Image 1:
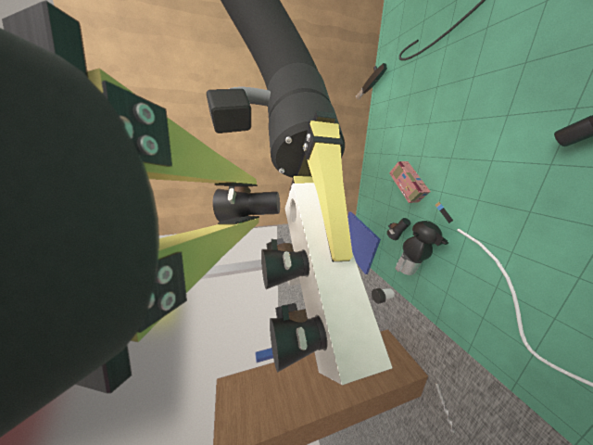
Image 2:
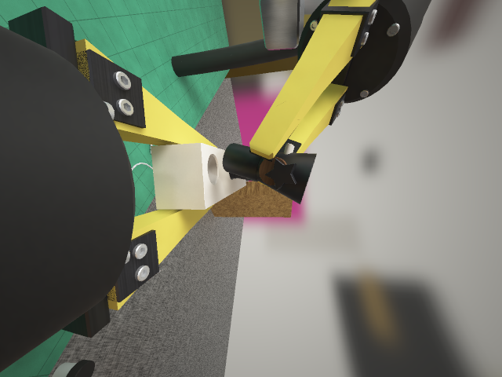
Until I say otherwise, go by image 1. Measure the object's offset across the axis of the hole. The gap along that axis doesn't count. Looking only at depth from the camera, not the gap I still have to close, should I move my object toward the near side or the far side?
Toward the far side.
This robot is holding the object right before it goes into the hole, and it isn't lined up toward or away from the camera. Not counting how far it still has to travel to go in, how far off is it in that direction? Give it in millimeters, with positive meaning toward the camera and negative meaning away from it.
+3.2 mm
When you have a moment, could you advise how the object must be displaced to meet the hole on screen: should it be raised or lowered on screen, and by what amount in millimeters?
Lowered, 5.9 mm
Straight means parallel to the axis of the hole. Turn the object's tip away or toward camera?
away
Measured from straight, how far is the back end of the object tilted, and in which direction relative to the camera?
21°, away from the camera
